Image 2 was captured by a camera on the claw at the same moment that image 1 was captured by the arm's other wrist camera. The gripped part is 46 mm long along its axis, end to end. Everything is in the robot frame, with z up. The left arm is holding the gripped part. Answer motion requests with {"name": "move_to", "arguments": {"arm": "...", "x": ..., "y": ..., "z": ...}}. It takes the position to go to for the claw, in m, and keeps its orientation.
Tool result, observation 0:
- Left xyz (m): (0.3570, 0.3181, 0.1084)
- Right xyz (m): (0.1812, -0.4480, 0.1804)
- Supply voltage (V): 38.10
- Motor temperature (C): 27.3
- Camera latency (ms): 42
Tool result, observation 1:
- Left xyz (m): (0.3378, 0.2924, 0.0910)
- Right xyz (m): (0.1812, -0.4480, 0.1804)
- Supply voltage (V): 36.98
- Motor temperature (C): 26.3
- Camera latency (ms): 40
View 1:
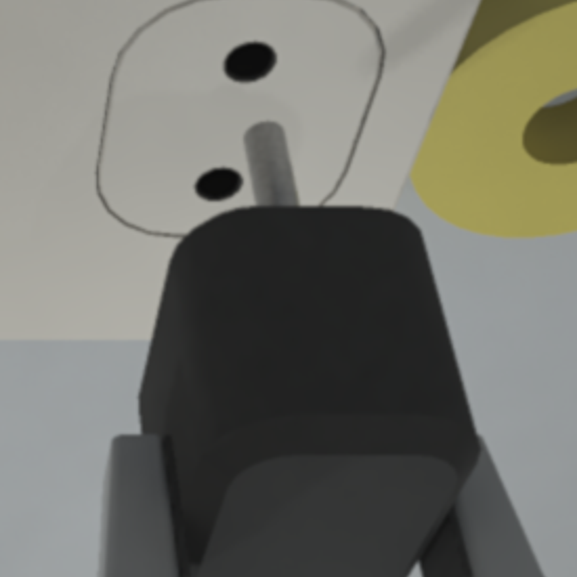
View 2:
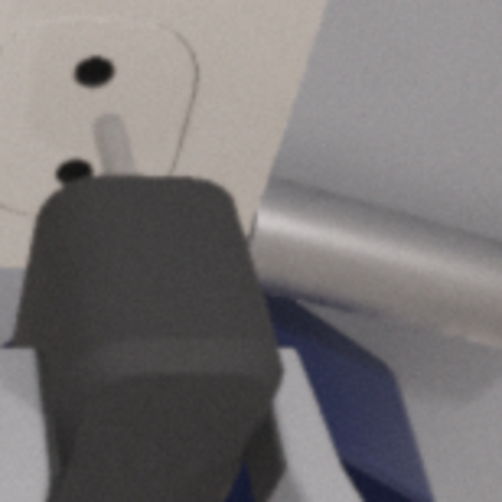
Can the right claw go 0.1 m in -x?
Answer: {"name": "move_to", "arguments": {"arm": "right", "x": 0.0812, "y": -0.4480, "z": 0.1804}}
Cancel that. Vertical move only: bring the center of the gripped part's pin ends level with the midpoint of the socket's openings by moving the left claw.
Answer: {"name": "move_to", "arguments": {"arm": "left", "x": 0.3378, "y": 0.2924, "z": 0.0801}}
